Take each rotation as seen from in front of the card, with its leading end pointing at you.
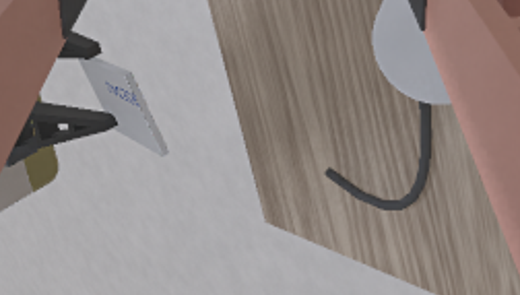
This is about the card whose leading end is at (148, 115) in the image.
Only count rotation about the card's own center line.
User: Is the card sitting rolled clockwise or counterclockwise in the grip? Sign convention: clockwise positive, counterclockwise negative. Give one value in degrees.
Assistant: -12
